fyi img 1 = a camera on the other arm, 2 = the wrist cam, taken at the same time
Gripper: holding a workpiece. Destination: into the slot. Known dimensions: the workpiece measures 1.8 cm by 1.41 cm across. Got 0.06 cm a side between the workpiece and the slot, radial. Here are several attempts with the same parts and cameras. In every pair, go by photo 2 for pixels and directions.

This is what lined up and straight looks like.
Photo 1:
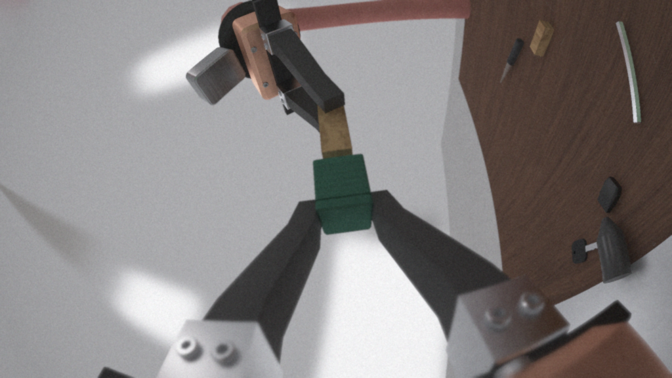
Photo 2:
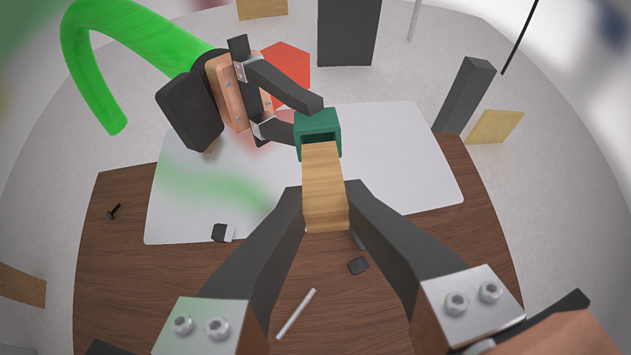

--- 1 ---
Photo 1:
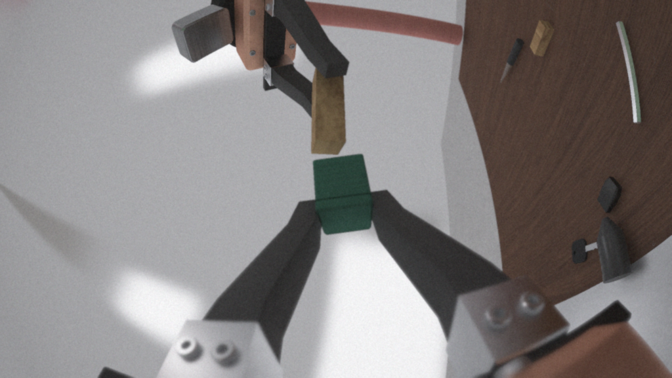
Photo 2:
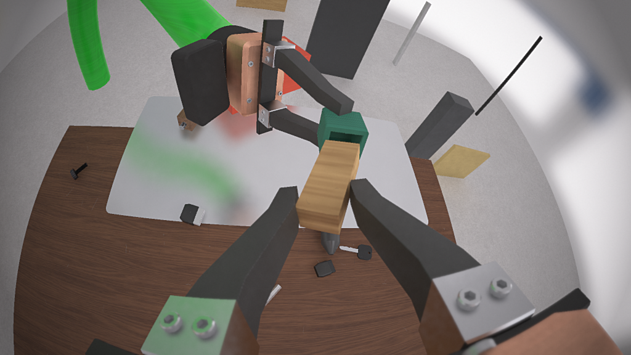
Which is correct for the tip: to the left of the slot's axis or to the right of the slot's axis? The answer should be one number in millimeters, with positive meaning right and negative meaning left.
-1.6
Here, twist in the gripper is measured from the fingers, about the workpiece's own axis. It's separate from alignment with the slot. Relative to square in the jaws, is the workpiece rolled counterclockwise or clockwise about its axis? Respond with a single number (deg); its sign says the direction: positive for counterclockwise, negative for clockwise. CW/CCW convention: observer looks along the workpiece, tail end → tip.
0
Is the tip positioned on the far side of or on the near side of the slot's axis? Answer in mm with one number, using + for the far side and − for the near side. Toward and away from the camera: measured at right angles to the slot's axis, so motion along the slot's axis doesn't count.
-5.5
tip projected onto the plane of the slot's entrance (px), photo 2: (339, 137)
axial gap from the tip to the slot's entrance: 13.4 mm

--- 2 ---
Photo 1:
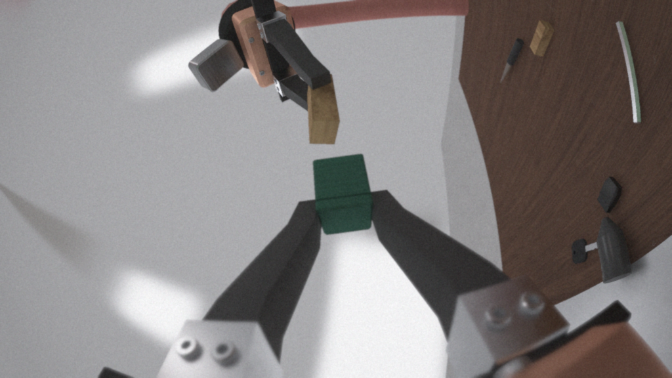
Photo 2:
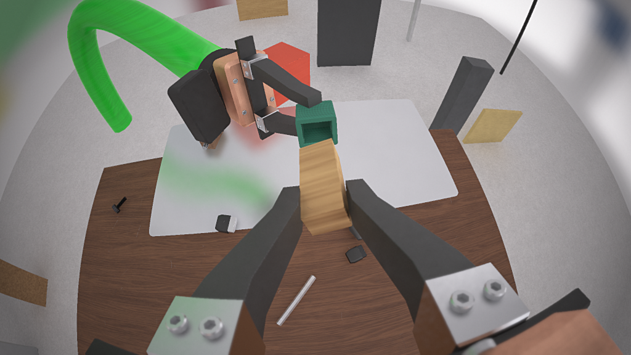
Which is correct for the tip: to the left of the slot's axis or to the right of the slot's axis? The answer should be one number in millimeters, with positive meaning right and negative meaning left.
0.0
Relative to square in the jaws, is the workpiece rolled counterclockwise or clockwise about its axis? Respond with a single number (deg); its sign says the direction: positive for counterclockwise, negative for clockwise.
14
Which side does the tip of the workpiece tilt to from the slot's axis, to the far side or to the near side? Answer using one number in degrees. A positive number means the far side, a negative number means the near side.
0
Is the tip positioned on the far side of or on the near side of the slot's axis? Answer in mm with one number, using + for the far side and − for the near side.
-5.4
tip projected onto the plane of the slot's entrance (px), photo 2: (316, 125)
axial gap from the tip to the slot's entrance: 27.7 mm

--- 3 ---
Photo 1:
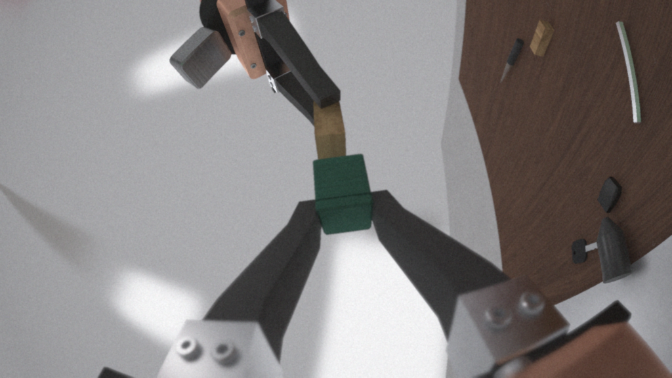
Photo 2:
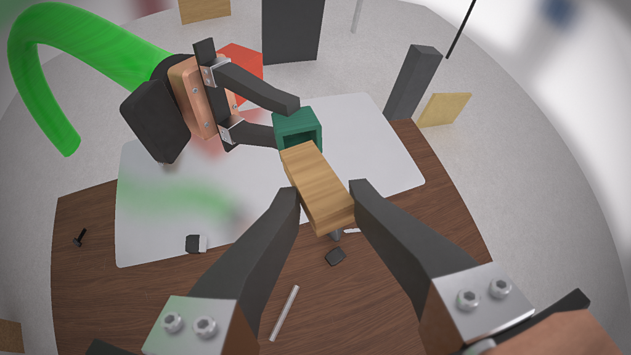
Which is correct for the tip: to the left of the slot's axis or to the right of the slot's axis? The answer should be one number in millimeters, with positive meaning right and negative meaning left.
-3.8
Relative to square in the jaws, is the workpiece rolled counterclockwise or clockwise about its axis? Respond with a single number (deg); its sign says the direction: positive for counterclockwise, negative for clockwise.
0
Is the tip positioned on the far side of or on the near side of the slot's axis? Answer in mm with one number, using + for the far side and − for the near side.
-3.3
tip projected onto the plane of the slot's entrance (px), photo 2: (293, 142)
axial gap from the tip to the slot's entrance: 12.1 mm

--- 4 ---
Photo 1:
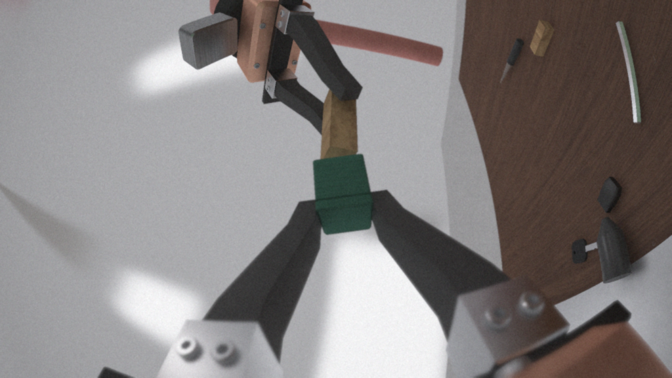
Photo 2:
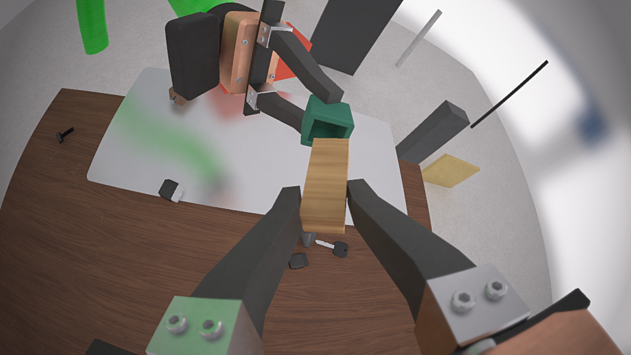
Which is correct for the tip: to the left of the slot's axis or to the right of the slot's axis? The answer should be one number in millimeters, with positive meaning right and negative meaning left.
2.1
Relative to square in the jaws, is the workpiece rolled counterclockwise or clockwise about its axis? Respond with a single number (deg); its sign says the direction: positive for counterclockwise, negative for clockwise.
1
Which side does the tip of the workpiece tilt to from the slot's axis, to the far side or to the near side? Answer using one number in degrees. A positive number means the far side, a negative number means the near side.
-5
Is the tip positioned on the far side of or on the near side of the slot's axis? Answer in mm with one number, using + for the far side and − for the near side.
0.9
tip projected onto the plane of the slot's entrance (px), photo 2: (330, 135)
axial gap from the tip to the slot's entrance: 11.0 mm
